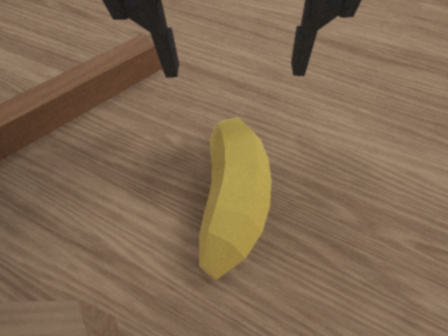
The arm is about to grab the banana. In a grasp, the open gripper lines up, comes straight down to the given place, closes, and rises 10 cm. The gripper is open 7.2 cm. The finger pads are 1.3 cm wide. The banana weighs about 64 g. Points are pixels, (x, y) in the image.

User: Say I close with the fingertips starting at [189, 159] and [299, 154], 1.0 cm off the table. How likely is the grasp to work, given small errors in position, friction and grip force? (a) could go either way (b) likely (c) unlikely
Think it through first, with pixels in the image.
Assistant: Way in: clear.
The fingers overlap it by 2.0 cm from their tips.
Width at the pads: 3.5 cm
Once gripped, the pads press on it head-on.
Weight: about 64 g
Center of mass: [235, 181], 2.3 cm horizontally from the middle of where it's gripped
The pads can hold that.
Answer: b
